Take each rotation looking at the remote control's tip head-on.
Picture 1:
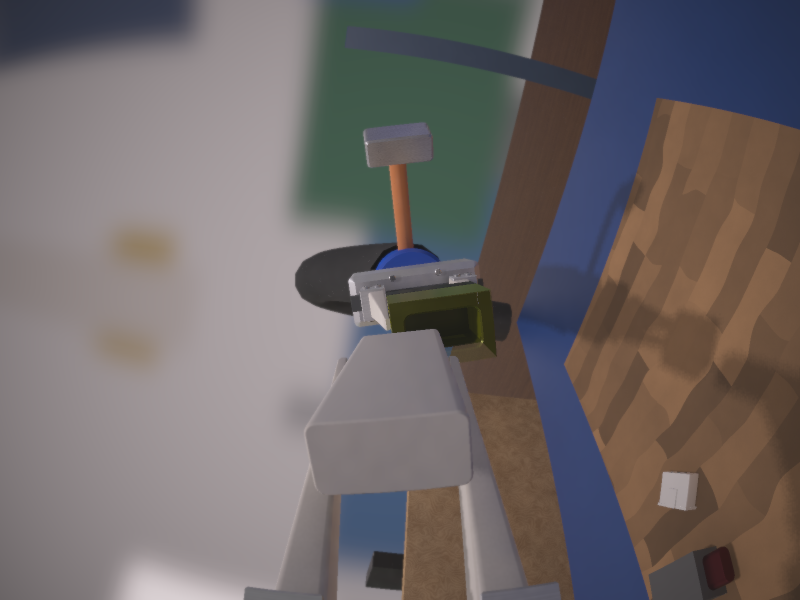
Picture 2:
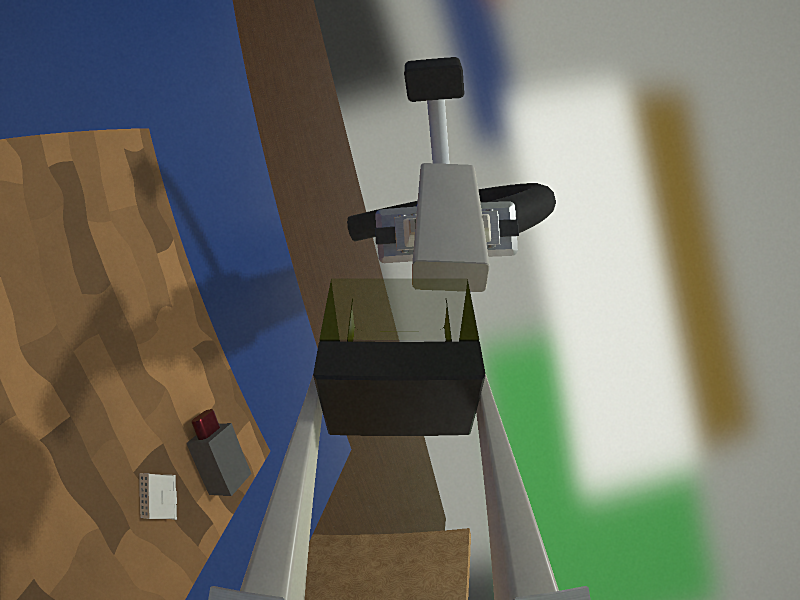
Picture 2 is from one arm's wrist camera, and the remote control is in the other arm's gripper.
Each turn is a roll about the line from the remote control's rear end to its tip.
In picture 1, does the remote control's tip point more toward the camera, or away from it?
Away

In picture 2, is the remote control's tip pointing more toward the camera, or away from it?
Toward

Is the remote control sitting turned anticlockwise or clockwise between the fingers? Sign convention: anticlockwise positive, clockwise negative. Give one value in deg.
-6
